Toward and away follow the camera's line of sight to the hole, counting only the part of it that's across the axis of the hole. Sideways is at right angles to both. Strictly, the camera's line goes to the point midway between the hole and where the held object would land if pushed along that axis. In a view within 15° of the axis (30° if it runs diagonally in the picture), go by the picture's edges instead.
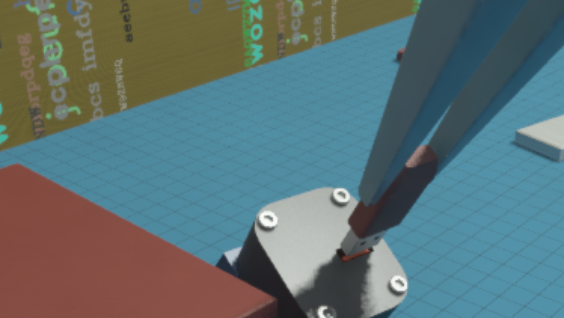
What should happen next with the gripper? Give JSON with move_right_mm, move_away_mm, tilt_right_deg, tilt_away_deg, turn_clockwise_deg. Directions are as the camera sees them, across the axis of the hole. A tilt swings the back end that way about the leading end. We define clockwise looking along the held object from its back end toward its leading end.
{"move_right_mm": 0.0, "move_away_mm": 0.0, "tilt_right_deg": 0, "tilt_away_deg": 0, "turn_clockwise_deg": 1}

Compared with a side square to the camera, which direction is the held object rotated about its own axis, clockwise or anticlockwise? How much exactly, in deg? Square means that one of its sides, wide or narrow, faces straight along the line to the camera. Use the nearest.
28° clockwise

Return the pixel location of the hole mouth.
[354, 250]

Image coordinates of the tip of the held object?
[358, 245]

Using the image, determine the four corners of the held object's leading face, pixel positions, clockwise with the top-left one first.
[338, 245], [369, 233], [377, 245], [347, 257]

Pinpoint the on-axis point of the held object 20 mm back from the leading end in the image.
[384, 206]

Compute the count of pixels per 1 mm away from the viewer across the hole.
2.6

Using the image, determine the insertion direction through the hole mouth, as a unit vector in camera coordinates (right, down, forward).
[-0.37, 0.45, 0.81]

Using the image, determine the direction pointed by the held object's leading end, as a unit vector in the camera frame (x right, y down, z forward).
[-0.37, 0.45, 0.81]

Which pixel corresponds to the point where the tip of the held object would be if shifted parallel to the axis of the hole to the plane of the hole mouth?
[354, 250]
